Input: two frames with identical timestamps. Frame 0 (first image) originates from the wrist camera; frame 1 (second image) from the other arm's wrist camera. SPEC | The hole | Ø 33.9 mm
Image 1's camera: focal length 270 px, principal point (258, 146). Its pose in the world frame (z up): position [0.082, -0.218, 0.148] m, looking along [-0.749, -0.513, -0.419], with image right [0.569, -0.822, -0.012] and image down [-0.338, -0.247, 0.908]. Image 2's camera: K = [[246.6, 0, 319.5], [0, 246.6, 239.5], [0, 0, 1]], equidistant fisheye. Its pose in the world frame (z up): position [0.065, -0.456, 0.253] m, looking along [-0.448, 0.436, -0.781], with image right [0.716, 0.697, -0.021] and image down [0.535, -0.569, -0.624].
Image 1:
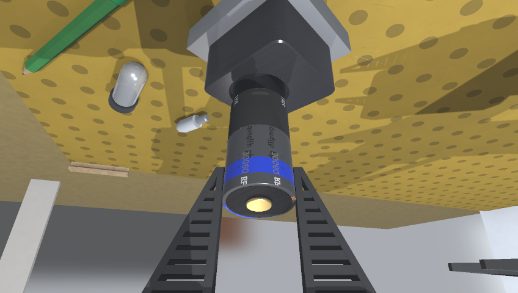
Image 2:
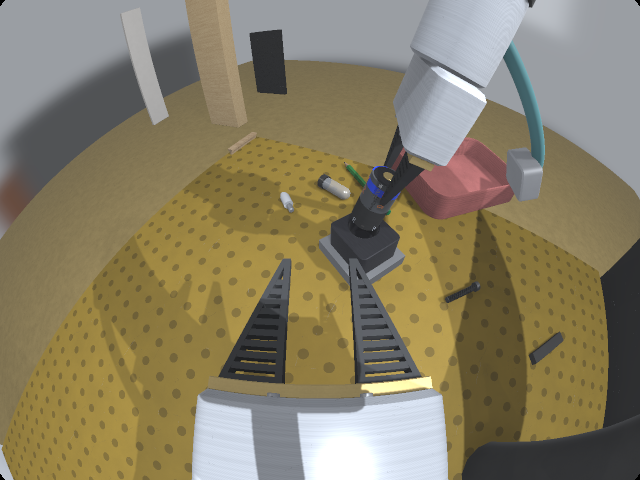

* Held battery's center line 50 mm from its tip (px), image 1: (258, 182)
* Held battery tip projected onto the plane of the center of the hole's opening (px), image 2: (364, 225)
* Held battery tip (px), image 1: (258, 109)
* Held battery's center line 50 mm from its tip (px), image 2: (384, 185)

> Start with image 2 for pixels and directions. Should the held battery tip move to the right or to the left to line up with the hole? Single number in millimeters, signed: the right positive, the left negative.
-0.1
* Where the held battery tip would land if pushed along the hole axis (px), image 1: (259, 93)
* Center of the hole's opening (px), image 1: (259, 93)
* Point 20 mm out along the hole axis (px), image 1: (258, 121)
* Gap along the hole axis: 11.8 mm

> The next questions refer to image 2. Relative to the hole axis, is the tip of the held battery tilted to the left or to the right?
Left

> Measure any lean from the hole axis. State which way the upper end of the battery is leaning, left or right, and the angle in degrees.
Right, 14.8 degrees
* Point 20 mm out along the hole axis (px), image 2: (366, 213)
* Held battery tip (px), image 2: (365, 218)
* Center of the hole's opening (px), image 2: (363, 225)

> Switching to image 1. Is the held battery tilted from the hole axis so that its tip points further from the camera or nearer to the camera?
Further

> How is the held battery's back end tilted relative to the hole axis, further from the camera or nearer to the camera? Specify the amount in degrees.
Nearer, 14.8°
